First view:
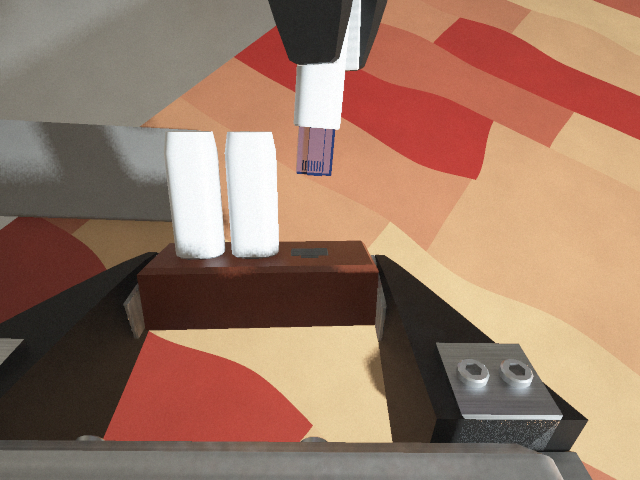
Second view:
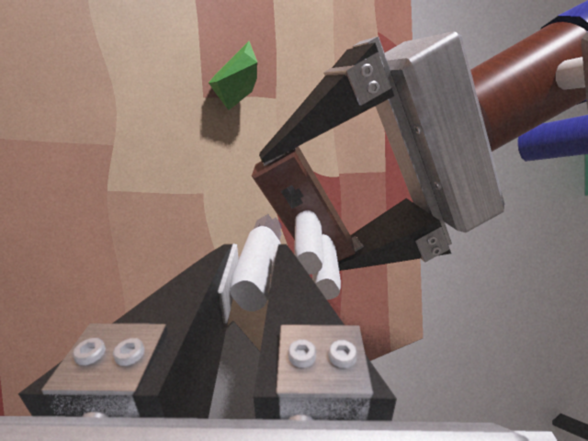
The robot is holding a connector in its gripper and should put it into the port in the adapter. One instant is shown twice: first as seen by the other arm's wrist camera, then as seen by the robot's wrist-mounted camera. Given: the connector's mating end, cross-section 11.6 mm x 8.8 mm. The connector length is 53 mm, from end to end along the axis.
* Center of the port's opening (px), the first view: (309, 251)
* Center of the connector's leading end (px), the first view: (313, 173)
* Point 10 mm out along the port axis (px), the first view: (309, 222)
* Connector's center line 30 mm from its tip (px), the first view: (320, 78)
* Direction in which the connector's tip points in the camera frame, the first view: [-0.08, 0.95, 0.29]
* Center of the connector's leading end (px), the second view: (269, 226)
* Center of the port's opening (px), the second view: (292, 197)
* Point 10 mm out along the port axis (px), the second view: (291, 205)
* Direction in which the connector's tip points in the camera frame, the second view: [0.07, -0.43, 0.90]
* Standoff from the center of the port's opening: 2.41 cm
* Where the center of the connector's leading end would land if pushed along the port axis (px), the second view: (273, 203)
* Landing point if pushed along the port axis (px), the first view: (313, 241)
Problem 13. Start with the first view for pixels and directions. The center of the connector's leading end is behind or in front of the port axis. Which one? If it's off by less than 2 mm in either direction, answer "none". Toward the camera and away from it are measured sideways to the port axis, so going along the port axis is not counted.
Behind
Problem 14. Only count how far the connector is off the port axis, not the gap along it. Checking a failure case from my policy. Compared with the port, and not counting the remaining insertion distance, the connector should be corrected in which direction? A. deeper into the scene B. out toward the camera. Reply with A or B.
B
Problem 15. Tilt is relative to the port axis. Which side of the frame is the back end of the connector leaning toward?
Right
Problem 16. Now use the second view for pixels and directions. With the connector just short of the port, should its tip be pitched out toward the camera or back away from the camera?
Out toward the camera
